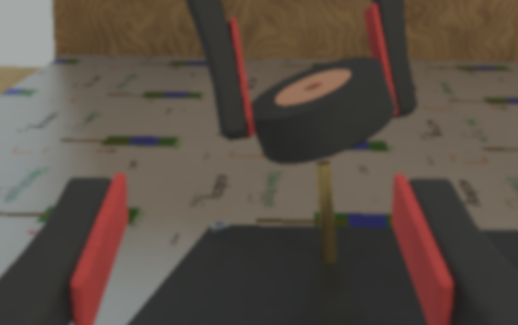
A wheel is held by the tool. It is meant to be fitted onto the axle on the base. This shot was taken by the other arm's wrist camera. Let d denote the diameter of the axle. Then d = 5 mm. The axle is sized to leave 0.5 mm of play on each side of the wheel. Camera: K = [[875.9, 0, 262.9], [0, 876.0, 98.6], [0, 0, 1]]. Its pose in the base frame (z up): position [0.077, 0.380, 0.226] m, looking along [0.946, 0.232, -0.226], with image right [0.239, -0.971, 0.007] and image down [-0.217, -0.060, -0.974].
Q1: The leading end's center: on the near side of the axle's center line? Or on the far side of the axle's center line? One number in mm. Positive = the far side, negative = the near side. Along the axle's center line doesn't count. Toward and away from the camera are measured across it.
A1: 3

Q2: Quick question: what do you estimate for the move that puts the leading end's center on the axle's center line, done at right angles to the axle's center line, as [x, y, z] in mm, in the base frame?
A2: [-3.7, 1.9, -0.2]

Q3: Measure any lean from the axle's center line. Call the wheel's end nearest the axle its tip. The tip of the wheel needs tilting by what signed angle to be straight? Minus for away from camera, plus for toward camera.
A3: +6°

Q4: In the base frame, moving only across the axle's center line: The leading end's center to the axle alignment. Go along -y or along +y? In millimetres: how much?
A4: 2 mm +y

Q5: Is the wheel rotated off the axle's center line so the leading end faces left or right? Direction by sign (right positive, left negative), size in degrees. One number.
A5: 17

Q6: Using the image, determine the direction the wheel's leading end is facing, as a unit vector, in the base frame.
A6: [0.14, -0.34, -0.93]

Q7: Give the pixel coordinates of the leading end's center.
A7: (329, 131)

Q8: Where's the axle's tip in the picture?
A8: (323, 162)

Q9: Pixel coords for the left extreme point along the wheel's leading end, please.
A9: (264, 153)

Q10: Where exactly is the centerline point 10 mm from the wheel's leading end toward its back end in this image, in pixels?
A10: (319, 103)

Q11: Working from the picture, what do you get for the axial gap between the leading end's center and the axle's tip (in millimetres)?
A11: 9

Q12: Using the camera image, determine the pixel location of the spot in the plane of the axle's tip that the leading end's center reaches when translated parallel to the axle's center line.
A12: (331, 159)

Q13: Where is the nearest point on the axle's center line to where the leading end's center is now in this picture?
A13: (321, 134)
